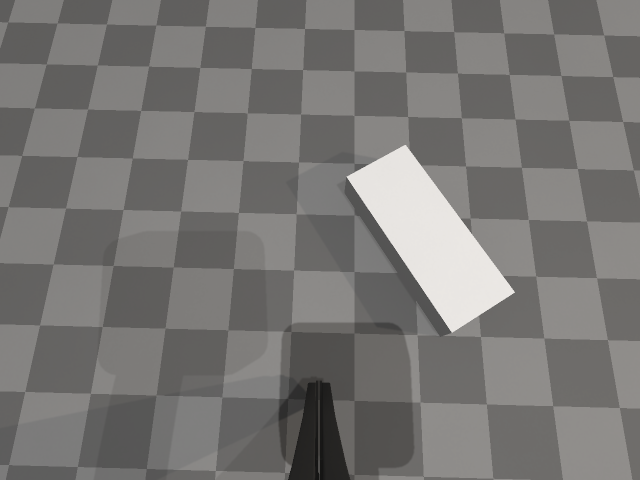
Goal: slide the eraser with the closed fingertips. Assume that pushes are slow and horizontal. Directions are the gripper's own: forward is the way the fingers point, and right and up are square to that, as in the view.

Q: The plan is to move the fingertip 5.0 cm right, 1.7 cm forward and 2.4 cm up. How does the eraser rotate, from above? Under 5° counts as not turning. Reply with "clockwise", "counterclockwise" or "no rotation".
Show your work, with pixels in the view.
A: The push goes from (319, 392) to (490, 284).
In the view, it goes mostly right.
The center of mass is at (422, 238).
The push's line passes below the center of mass.
Pushing right, below the center of mass, turns it counterclockwise.
Answer: counterclockwise

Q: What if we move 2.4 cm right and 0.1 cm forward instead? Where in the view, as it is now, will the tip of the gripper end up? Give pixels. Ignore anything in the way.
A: (405, 388)

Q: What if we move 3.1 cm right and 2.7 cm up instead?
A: (438, 302)

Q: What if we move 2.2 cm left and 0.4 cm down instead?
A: (239, 404)
